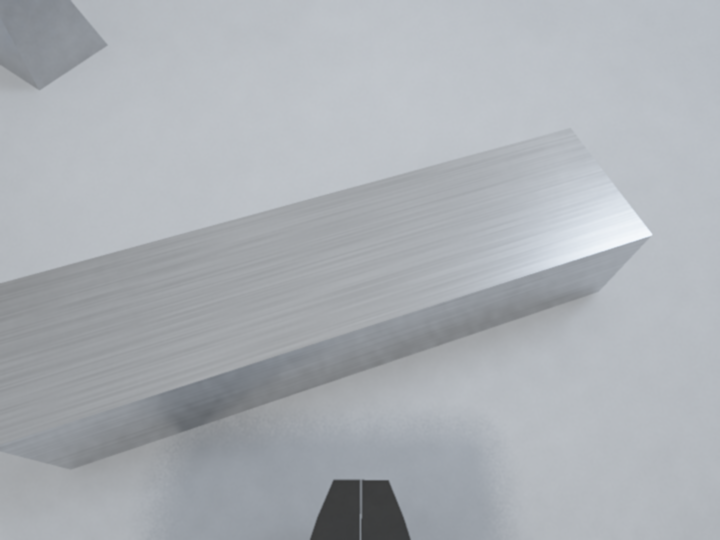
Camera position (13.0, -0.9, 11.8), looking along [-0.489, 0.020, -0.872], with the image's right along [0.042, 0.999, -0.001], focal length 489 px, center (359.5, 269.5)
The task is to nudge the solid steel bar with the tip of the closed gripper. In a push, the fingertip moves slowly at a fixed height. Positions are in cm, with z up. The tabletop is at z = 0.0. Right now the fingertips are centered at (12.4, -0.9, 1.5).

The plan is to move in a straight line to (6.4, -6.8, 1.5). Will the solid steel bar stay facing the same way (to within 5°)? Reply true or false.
false
